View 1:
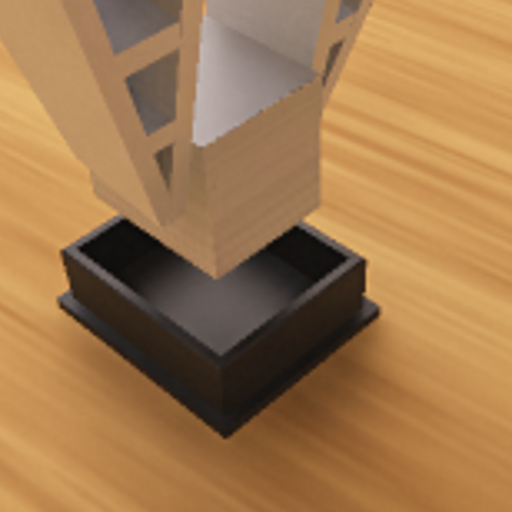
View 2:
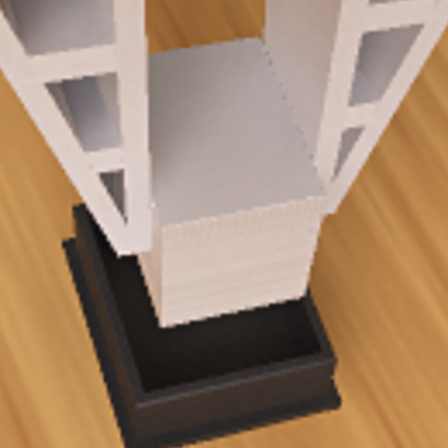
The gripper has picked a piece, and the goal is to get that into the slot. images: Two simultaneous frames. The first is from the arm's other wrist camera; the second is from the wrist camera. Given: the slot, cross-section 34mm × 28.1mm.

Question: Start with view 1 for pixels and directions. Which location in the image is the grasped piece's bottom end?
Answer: (206, 202)
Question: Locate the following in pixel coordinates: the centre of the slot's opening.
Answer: (211, 253)
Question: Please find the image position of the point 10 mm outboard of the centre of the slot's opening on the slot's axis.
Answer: (205, 202)
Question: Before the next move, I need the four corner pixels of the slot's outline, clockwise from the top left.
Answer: (75, 248), (203, 167), (350, 258), (220, 356)
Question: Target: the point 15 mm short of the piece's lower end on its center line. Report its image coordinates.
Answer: (196, 113)
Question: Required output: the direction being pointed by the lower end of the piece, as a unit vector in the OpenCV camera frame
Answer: [0.04, 0.59, 0.81]
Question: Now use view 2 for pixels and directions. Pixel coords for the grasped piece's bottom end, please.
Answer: (205, 236)
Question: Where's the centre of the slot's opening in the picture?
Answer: (202, 280)
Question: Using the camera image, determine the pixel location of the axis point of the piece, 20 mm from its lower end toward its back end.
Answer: (212, 135)
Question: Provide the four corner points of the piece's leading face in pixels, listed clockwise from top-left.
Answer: (110, 177), (245, 152), (303, 296), (161, 328)
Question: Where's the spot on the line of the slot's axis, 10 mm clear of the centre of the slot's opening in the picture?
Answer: (205, 238)
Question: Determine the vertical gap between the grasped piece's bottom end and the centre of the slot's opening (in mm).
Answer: 10 mm
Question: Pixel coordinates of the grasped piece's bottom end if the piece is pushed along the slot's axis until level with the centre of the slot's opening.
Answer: (202, 278)
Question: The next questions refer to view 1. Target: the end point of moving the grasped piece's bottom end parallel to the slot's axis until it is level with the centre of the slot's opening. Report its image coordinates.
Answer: (212, 254)
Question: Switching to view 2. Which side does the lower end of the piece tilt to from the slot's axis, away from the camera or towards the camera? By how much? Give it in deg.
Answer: 0°
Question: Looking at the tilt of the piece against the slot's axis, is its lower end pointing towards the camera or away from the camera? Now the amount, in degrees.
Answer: 0°
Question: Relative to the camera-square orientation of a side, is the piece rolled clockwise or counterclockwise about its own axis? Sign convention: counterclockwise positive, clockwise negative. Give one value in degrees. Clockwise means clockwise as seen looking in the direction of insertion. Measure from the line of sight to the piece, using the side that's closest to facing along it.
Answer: 20
